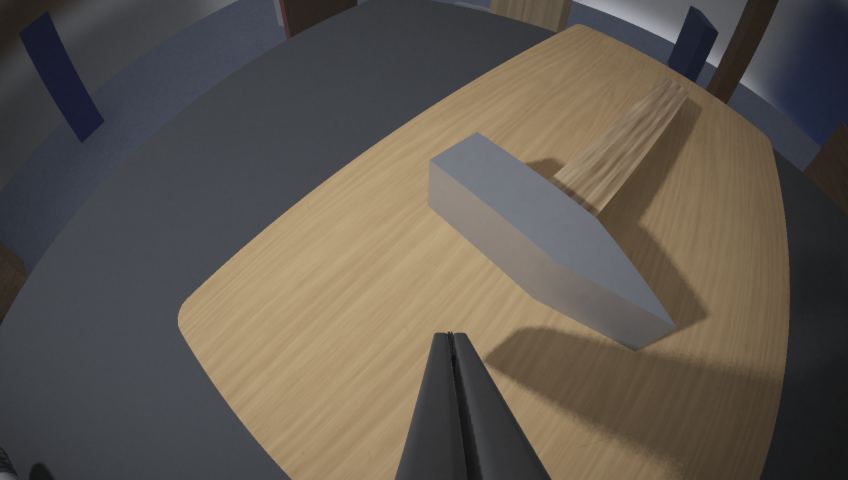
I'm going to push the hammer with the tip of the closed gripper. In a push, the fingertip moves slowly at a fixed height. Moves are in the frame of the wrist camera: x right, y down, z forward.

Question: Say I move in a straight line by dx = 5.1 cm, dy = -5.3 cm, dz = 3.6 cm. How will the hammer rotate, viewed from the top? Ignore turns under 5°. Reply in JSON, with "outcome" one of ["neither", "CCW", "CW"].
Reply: {"outcome": "neither"}

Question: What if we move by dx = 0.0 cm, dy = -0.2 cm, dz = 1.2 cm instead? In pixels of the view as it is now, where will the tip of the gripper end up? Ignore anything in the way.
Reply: [446, 333]
